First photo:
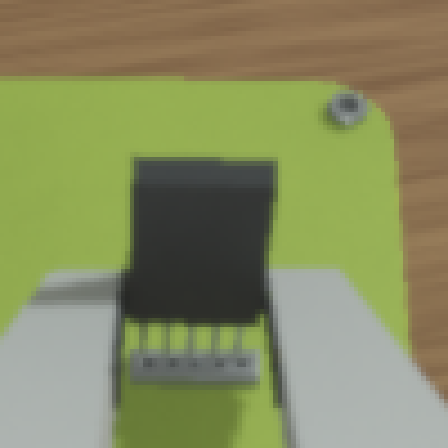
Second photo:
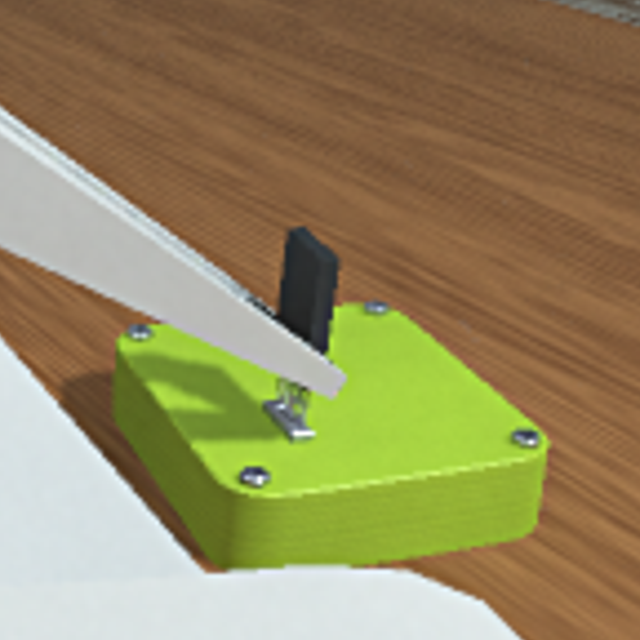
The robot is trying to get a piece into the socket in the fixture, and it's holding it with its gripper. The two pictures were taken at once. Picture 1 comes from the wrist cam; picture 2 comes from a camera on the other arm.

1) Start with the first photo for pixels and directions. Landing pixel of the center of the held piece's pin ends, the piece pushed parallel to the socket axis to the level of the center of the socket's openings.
[189, 356]

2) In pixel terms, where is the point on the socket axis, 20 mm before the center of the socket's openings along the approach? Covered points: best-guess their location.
[193, 256]

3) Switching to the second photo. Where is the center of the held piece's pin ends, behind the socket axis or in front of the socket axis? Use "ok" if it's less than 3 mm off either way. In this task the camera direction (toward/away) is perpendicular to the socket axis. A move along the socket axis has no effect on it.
ok

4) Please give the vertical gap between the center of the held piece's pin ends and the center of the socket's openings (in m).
0.000 m

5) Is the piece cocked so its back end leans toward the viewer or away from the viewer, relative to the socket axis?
Toward

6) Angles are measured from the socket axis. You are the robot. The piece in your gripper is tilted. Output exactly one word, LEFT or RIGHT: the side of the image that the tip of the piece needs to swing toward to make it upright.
RIGHT

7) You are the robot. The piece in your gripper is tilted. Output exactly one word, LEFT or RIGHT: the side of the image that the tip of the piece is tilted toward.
LEFT

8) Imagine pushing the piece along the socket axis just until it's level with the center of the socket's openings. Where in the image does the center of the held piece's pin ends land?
[290, 412]

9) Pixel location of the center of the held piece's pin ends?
[290, 410]

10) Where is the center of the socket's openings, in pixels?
[287, 414]

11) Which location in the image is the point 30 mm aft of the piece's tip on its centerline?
[312, 247]

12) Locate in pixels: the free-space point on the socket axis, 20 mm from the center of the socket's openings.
[295, 305]

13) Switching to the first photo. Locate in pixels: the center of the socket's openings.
[195, 362]

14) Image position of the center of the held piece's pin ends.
[189, 354]

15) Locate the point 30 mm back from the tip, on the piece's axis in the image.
[204, 175]

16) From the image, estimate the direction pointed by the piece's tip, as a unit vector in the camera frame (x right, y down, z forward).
[-0.11, 0.66, 0.74]
